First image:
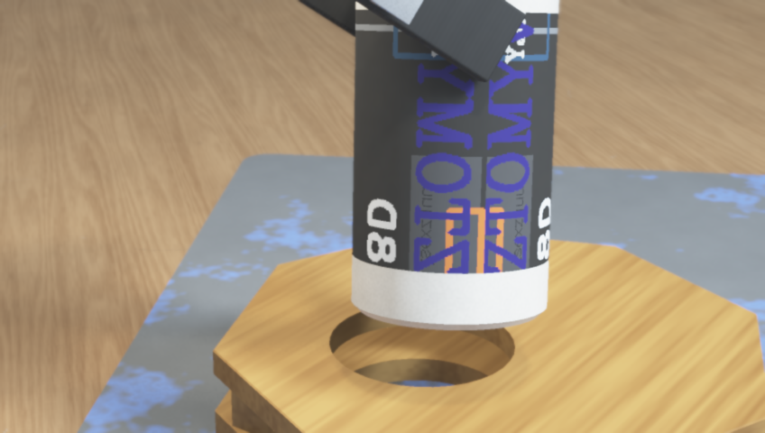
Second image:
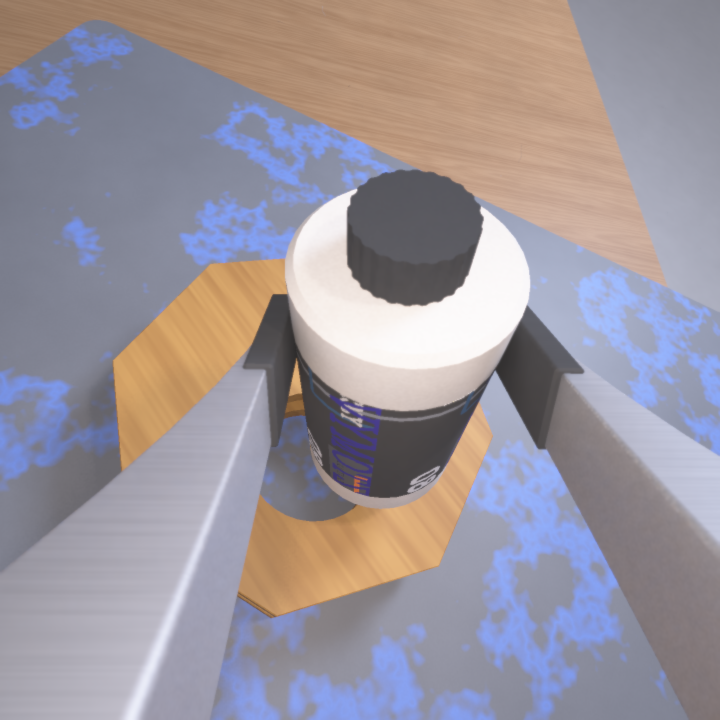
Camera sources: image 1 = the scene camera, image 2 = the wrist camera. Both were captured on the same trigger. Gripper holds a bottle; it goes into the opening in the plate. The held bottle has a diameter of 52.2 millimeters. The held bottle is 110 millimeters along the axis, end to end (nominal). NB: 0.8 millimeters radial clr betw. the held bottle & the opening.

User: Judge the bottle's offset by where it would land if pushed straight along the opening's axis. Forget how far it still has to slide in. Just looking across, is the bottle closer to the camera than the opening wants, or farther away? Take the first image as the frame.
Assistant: closer
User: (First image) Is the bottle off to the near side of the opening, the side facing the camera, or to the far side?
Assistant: near
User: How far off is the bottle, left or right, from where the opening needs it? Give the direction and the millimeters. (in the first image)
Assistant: 7.1 mm right
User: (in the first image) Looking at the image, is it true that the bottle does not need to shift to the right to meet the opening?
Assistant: Yes
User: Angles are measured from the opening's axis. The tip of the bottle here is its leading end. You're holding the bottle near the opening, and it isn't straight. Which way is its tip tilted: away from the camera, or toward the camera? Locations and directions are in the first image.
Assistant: toward
